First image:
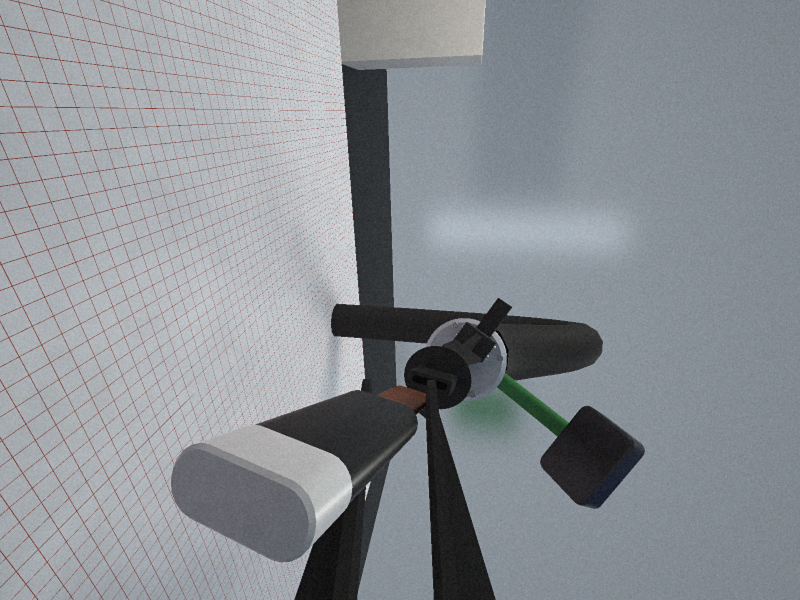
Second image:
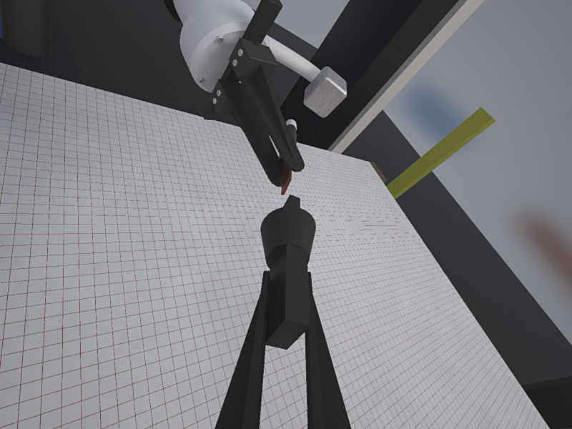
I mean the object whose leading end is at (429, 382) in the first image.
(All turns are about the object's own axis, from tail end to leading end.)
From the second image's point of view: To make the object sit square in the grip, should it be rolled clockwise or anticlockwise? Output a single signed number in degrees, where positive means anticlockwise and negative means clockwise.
23
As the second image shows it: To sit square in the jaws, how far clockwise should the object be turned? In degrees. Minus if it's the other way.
-23
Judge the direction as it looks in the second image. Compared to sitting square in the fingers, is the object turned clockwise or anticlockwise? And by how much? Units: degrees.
23° clockwise
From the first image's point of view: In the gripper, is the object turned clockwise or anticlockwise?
anticlockwise
